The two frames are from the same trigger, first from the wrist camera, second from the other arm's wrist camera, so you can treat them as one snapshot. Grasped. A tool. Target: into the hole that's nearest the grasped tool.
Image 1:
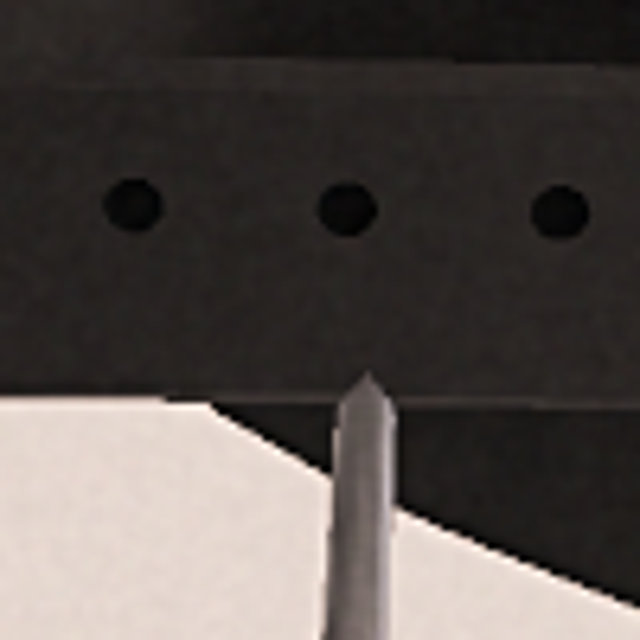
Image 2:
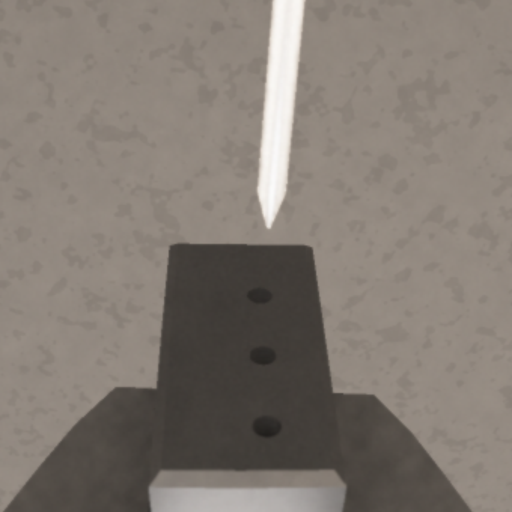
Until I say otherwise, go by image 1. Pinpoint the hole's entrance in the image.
[347, 209]

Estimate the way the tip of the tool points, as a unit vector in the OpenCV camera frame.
[-0.01, -0.46, 0.89]

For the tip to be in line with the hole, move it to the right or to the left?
left

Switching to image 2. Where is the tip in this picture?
[268, 227]

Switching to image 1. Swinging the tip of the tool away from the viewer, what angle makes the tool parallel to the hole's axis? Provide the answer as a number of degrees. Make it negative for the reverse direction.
-2

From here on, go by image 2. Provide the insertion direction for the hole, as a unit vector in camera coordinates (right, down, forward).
[-0.06, 0.84, 0.55]

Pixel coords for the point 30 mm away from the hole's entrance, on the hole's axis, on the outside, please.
[272, 160]

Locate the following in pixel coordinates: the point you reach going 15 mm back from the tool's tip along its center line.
[278, 111]

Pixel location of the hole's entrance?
[262, 355]

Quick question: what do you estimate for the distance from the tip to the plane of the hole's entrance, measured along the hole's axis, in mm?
21.7

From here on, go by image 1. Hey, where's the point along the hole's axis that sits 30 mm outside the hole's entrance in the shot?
[344, 448]

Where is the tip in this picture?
[367, 379]

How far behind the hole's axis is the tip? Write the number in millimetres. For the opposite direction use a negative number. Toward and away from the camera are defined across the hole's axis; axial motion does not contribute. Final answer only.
0.2

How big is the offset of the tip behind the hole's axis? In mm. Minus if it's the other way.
0.2

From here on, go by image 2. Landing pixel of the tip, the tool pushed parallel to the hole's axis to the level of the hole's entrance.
[261, 361]

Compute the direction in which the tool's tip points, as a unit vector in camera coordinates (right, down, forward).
[-0.09, 0.85, 0.53]

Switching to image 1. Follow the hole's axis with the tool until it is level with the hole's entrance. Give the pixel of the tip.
[367, 212]

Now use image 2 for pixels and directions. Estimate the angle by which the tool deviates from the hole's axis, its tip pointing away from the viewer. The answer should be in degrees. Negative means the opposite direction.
-1
